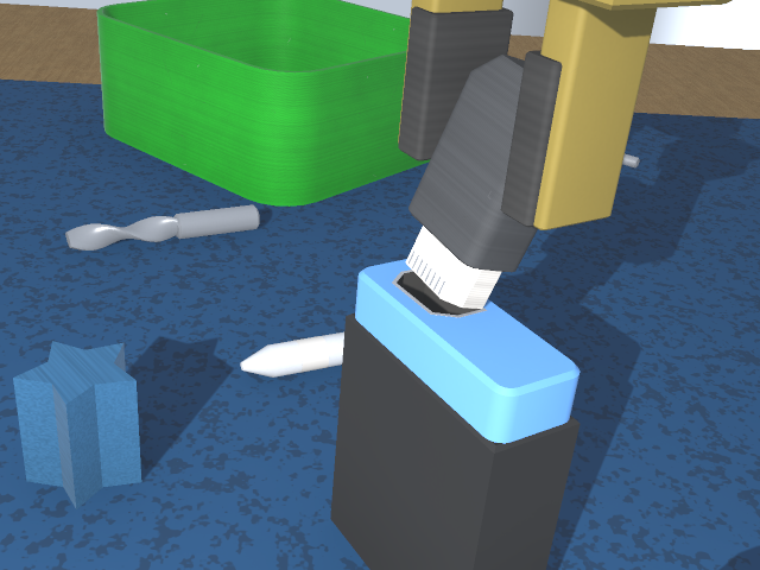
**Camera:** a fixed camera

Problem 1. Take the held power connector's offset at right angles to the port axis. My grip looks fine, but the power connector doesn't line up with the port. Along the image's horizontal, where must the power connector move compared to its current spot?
To the left of it.
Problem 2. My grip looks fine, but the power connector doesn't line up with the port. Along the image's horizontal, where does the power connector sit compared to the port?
To the right of it.
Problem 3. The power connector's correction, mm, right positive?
-0.9 mm
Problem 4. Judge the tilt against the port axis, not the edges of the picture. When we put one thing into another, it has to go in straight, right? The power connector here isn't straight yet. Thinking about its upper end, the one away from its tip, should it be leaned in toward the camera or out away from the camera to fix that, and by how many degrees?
In toward the camera, 5 degrees.
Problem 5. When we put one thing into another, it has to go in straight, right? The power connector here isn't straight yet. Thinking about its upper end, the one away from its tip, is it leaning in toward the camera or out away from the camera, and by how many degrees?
Out away from the camera, 5 degrees.
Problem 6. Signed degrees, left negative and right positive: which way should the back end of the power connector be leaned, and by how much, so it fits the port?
-17°
